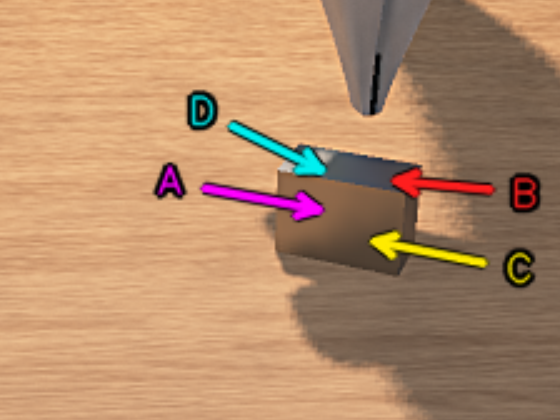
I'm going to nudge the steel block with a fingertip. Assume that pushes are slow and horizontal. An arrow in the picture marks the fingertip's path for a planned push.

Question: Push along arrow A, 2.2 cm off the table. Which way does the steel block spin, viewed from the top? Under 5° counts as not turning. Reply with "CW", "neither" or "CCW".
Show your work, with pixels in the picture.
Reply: The push goes from (205, 188) to (318, 209).
In the picture, it goes mostly right.
The center of mass is at (347, 208). Projected to the push's height, it's at (347, 203).
The push's line passes below the center of mass.
Pushing right, below the center of mass, turns it counterclockwise.
Answer: CCW
